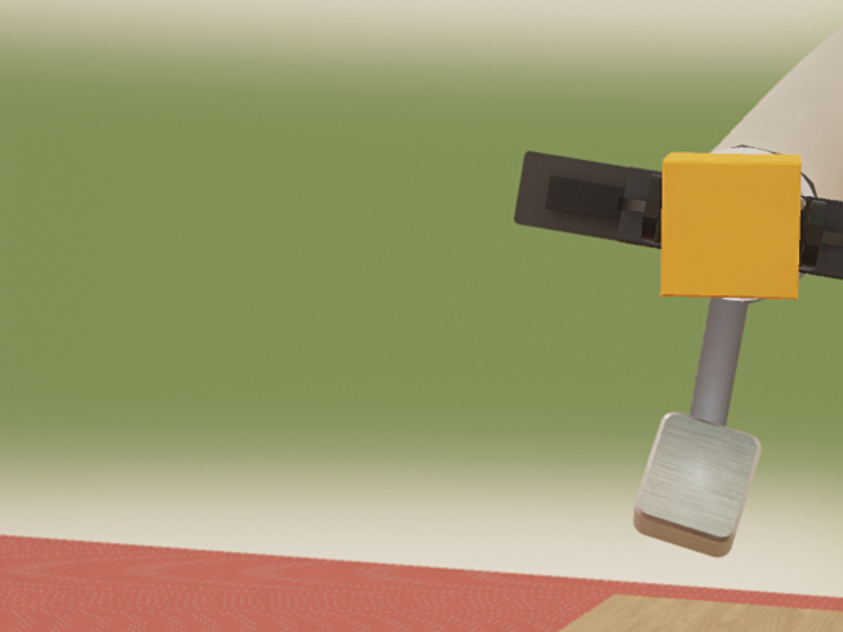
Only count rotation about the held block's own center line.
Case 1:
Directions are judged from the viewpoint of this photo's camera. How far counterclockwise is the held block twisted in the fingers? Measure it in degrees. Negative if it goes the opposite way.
8
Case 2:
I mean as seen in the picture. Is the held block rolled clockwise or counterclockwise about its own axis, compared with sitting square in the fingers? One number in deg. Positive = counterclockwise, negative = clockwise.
8
